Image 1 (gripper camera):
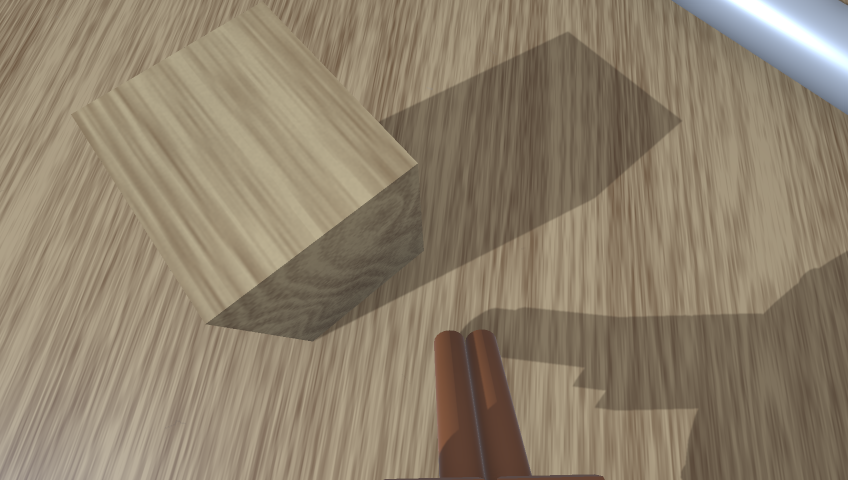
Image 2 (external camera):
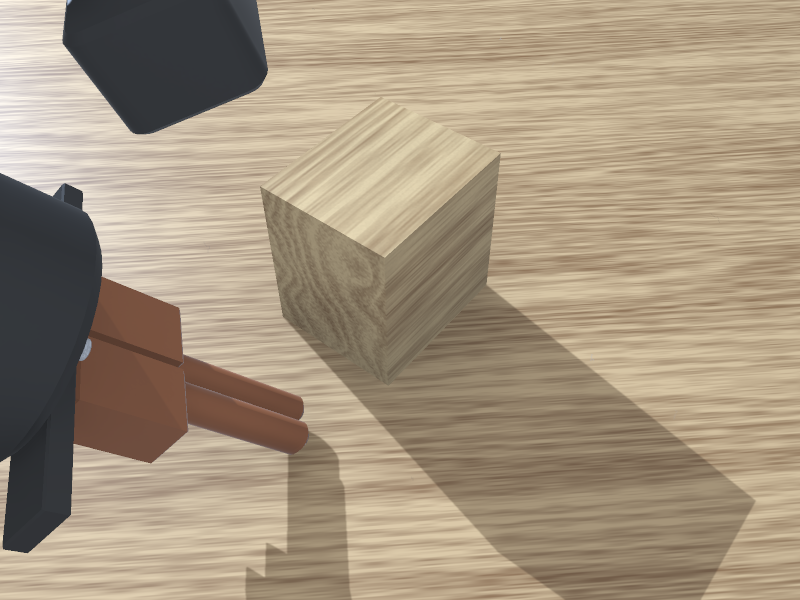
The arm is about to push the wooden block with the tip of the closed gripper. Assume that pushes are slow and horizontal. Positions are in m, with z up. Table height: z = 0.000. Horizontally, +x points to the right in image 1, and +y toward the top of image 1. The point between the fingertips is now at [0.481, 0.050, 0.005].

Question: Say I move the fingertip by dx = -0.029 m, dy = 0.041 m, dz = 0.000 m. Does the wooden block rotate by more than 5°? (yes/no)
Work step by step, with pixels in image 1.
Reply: The push goes from [464, 339] to [372, 214].
In image 1, it goes mostly up.
The center of mass is at [291, 199]. Projected to the push's height, it's at [318, 230].
The push's line passes right of the center of mass.
Pushing up, right of the center of mass, turns it counterclockwise.
Answer: yes

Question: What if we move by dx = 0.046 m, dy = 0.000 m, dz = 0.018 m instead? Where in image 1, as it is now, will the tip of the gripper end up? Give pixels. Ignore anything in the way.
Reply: [652, 335]
